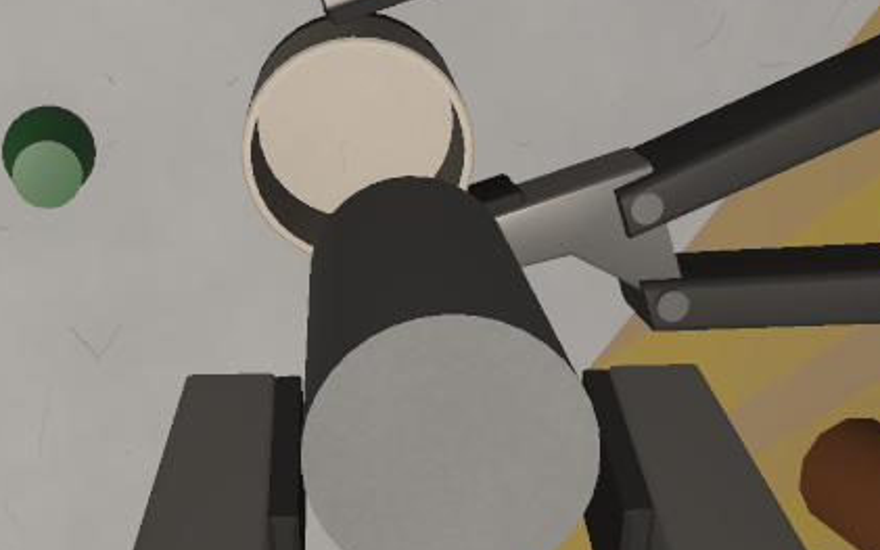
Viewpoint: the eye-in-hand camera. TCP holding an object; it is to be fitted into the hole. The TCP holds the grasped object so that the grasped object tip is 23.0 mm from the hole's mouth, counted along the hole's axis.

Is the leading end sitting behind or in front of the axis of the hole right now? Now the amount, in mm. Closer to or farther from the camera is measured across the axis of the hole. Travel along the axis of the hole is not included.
8.8 mm behind
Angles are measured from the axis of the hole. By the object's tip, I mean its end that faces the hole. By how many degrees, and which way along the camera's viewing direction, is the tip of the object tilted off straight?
3° away from the camera
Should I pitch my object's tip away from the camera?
No.
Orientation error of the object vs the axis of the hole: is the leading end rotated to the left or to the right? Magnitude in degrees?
1° left
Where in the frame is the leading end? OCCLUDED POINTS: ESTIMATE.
(410, 274)
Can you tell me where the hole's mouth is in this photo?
(357, 154)
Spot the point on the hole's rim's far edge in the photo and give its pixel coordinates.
(370, 254)
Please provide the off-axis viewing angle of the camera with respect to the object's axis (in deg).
17
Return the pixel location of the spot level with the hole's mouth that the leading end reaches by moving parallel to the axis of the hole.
(400, 215)
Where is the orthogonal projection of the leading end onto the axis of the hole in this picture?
(361, 205)
